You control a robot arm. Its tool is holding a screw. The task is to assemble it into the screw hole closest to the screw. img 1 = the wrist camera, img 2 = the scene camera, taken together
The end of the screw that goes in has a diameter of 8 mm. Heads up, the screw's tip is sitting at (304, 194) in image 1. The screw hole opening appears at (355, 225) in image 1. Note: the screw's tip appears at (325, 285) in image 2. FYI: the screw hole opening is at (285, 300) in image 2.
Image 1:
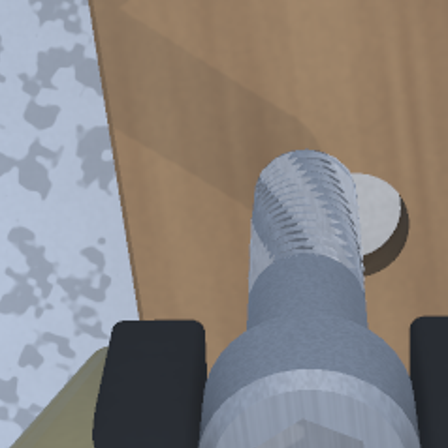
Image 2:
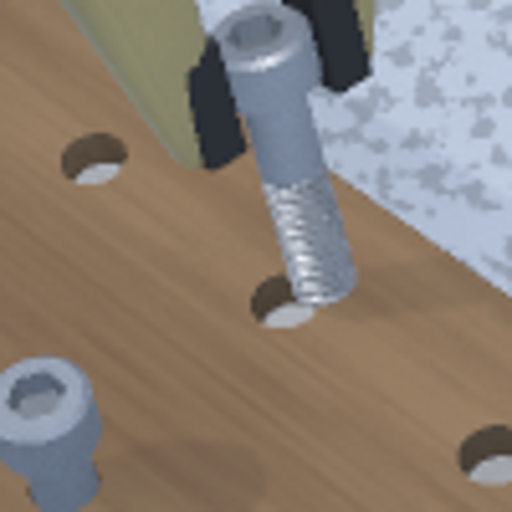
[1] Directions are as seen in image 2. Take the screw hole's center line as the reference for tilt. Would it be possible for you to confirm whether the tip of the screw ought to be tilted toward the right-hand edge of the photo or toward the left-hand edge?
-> It ought to be tilted toward the left-hand edge.
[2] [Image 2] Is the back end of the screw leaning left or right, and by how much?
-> Left, 1.7°
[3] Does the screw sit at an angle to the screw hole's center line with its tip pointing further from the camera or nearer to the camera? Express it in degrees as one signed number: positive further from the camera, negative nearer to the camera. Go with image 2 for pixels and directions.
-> -10.5
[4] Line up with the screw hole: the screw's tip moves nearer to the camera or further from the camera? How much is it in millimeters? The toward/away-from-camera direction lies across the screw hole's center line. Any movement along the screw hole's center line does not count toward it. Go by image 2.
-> 1 mm further
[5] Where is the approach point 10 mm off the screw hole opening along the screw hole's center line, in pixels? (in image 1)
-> (367, 261)
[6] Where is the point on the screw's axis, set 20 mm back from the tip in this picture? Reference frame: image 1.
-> (307, 318)
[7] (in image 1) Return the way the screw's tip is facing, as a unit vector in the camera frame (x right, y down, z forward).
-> [0.02, -0.42, 0.91]
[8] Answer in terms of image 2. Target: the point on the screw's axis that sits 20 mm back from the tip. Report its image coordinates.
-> (289, 154)
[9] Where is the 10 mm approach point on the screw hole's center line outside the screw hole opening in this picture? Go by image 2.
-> (272, 245)
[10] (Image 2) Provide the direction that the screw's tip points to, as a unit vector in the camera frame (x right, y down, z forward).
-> [0.22, 0.83, 0.51]
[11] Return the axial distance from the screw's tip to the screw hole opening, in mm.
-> 2
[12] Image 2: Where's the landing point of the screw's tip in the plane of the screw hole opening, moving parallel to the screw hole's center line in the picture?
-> (328, 296)
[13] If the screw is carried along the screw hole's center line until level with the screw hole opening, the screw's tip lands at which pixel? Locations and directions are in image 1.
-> (303, 188)
